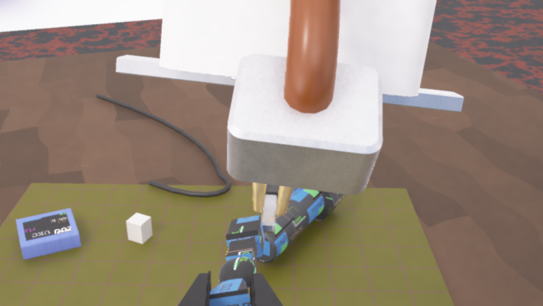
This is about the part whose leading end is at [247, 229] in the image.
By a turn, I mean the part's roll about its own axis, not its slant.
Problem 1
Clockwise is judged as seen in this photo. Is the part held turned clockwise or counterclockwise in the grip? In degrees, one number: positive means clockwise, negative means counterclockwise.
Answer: -11.3
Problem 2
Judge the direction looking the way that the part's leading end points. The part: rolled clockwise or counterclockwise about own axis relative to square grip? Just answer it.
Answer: counterclockwise
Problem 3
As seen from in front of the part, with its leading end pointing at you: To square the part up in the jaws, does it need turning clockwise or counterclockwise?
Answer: counterclockwise
